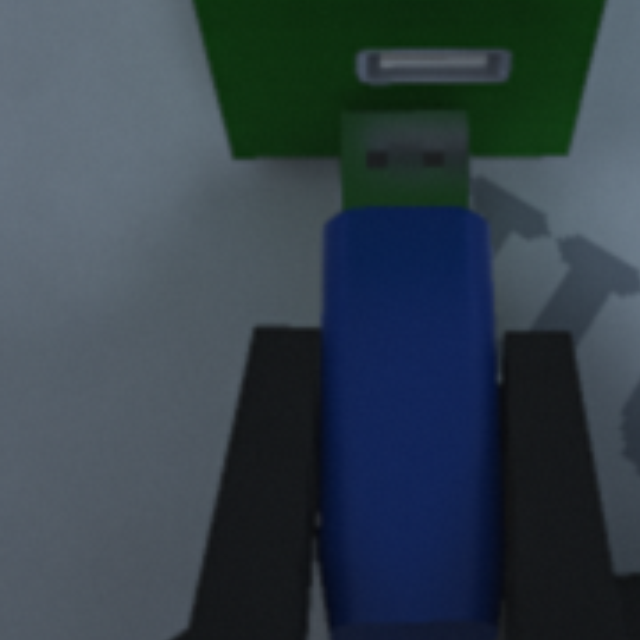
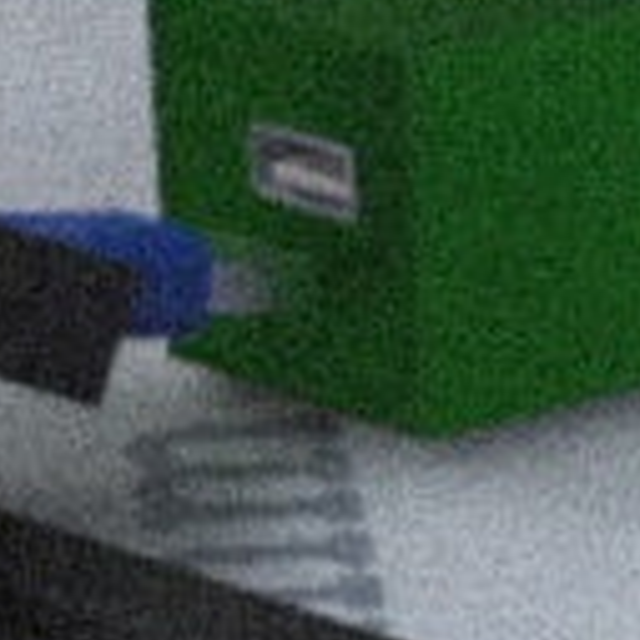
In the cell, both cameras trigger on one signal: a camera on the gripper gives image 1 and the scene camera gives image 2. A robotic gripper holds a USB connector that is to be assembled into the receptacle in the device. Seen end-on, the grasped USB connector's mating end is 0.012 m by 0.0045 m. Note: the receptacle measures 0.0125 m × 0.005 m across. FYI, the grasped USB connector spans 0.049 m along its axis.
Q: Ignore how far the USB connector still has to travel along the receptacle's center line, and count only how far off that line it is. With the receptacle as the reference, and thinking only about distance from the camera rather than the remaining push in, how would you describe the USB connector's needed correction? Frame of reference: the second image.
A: Closer to the camera
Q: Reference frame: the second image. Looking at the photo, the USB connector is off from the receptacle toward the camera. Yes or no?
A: No
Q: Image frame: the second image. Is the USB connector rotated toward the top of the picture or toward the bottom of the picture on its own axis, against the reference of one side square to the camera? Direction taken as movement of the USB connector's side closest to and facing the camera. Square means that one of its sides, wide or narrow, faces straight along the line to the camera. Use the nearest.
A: down
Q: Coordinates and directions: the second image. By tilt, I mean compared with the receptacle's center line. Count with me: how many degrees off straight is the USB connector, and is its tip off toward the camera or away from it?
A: 3 degrees, away from the camera.
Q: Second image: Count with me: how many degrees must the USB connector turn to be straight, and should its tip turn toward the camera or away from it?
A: 3 degrees, toward the camera.
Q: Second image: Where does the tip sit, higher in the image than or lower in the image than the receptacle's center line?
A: lower
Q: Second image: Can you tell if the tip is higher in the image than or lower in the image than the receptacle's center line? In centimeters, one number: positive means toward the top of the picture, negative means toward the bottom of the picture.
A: -0.76
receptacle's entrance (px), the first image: (433, 66)
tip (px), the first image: (404, 122)
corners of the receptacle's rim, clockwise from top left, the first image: (364, 53), (504, 53), (501, 78), (365, 79)
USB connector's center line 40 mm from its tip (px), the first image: (411, 526)
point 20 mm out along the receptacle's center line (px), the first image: (437, 275)
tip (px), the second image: (274, 270)
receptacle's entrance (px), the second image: (302, 171)
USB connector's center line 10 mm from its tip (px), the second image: (177, 273)
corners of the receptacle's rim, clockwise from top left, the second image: (254, 128), (348, 156), (351, 214), (257, 186)
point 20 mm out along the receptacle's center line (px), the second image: (104, 213)
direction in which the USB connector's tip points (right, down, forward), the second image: [0.62, -0.11, 0.78]
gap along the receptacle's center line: 0.14 cm
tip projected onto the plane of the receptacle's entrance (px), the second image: (288, 267)
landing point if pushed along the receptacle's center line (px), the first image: (404, 109)
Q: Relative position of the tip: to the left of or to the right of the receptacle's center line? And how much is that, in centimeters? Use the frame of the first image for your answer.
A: left, 0.28 cm
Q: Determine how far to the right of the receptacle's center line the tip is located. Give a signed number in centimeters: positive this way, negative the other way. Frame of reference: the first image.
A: -0.28
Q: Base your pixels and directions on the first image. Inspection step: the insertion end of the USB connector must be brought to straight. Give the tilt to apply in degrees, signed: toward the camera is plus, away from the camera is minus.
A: 10°
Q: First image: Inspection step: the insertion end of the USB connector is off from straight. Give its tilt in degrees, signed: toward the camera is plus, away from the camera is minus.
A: -10°
